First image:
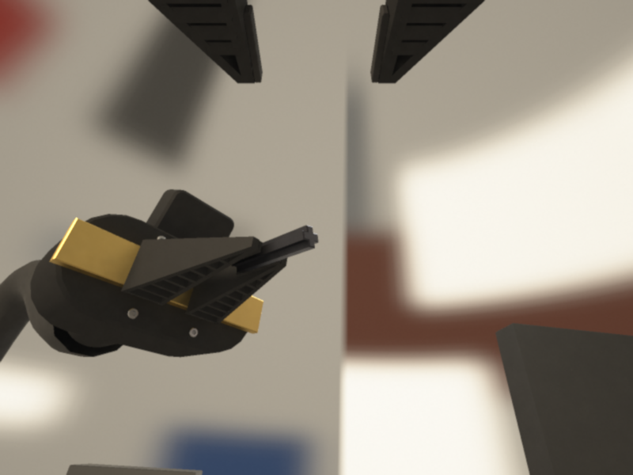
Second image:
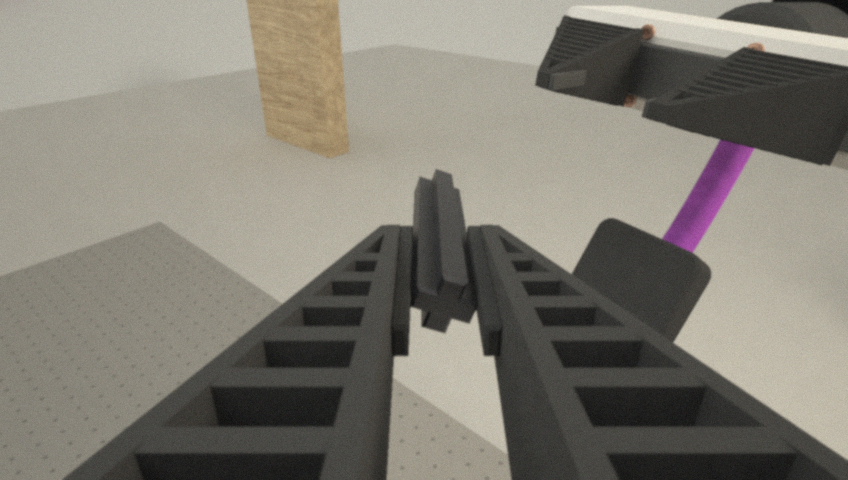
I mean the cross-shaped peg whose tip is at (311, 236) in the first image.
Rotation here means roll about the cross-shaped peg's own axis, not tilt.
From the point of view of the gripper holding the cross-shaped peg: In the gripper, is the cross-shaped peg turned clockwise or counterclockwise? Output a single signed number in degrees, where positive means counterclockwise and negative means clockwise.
-18.9
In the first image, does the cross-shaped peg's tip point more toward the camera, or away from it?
Toward
